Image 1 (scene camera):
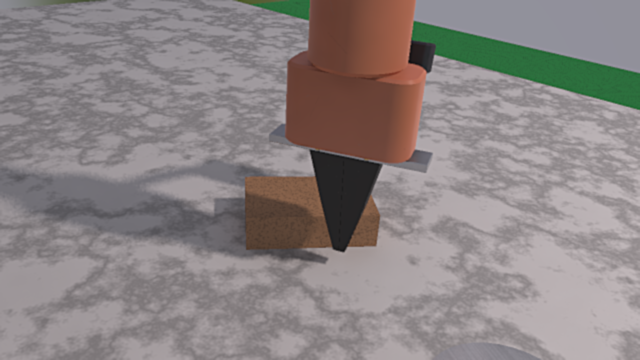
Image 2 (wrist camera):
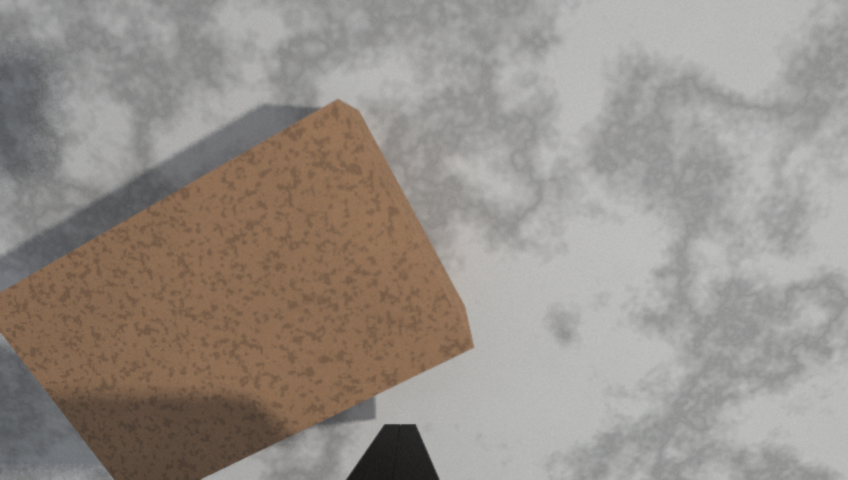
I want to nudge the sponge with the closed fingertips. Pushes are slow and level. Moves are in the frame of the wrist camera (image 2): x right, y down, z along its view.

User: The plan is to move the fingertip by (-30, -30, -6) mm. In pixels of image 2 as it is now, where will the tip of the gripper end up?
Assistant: (297, 341)

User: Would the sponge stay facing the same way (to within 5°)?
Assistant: Yes.
